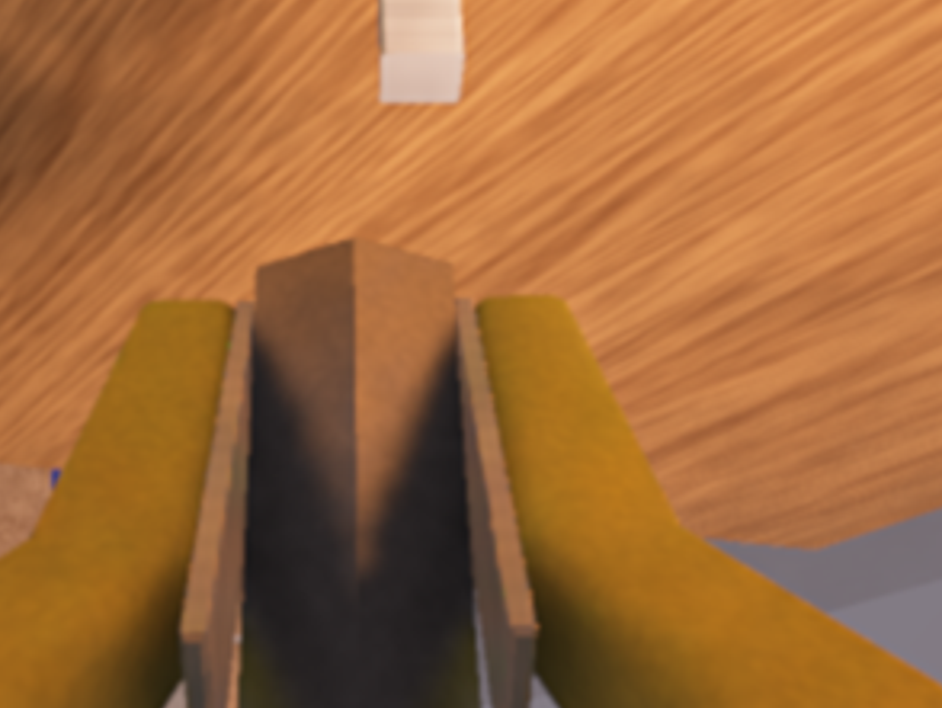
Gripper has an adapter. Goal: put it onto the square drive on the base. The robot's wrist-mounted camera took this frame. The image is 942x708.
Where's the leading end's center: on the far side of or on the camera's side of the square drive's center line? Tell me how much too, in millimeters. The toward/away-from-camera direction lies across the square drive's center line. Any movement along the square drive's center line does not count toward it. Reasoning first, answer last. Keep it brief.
Leading end at (354,288), square drive at (421,78)
Gap along the axis ≈ 18.5 mm
Pushed straight on, it lands at (352,77)
Its miss has a component of 3.7 px towards the camera
Scale that way ≈ 7.81 px/mm
Offset = 3.7 / 7.81 = 0.5 mm
=> 0.5 mm to the camera's side
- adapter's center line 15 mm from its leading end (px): (357,504)
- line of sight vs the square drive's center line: 52°
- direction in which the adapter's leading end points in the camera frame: [-0.02, -0.84, 0.55]
